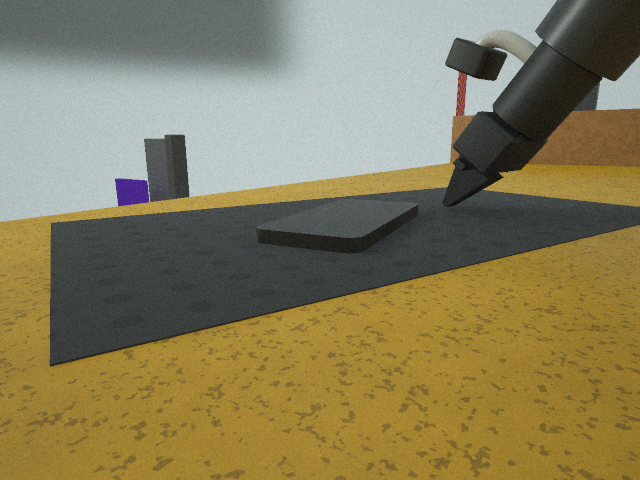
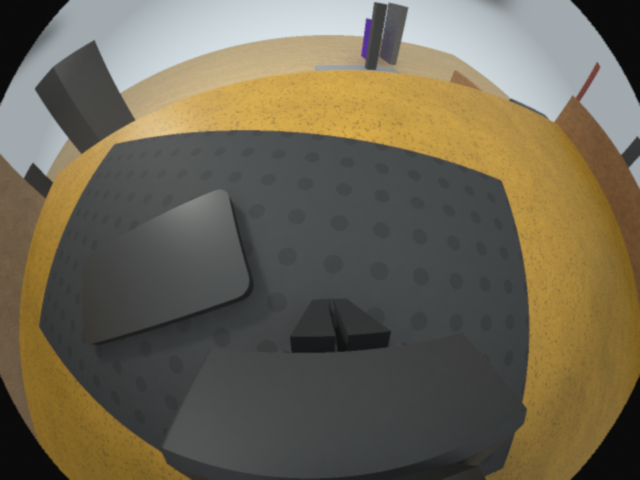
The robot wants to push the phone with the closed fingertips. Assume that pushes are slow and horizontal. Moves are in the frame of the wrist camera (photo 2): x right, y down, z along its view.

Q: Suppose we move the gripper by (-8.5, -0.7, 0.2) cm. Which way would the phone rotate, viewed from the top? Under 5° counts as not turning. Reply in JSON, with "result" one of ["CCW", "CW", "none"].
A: {"result": "none"}
